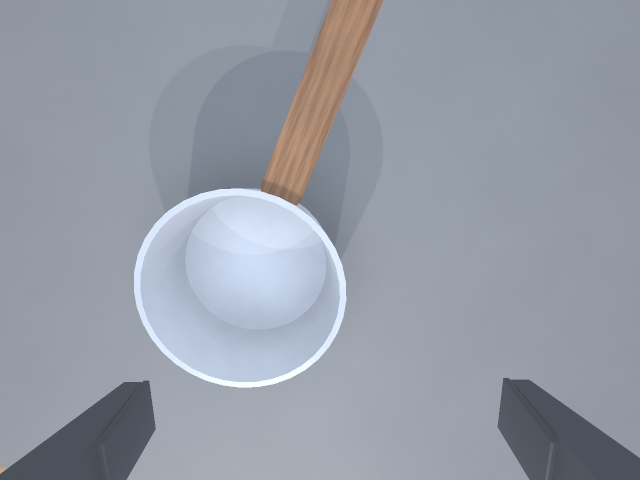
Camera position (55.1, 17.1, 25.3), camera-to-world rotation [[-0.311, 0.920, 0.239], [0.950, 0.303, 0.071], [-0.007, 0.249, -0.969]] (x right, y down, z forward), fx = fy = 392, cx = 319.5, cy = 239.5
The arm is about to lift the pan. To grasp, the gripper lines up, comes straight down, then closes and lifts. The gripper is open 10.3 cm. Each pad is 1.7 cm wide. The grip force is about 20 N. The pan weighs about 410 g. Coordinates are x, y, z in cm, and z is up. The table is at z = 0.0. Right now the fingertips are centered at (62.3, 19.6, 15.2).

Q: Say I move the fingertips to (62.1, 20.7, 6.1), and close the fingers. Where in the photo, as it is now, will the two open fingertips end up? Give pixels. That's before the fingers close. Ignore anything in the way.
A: (247, 293) and (445, 291)

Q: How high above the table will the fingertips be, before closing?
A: 6.1 cm

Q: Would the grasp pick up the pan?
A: No.

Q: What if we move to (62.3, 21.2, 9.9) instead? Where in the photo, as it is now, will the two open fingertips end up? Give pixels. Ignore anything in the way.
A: (242, 334) and (481, 332)
